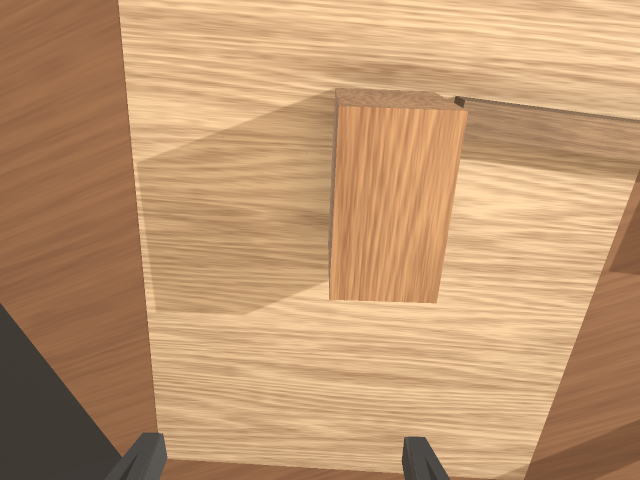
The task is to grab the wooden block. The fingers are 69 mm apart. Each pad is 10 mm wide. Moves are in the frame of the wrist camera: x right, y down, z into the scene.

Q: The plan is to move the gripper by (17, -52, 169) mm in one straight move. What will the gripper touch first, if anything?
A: The wooden block

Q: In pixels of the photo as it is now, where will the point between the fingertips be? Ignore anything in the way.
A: (330, 252)

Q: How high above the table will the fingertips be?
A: 31 mm

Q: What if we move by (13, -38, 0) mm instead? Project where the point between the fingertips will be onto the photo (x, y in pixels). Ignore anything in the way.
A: (328, 315)

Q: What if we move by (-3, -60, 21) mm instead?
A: (279, 241)

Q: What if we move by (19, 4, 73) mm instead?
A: (339, 381)

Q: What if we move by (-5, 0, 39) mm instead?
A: (278, 400)

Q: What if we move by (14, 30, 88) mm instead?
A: (327, 426)
